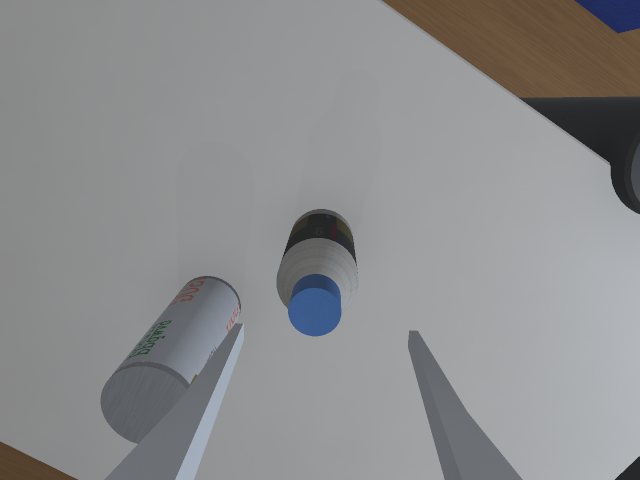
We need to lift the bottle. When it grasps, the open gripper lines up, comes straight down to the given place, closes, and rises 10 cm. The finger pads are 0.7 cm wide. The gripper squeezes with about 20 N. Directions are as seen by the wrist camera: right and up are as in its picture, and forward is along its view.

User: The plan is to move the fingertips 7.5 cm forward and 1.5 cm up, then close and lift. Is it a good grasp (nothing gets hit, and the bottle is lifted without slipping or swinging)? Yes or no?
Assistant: No
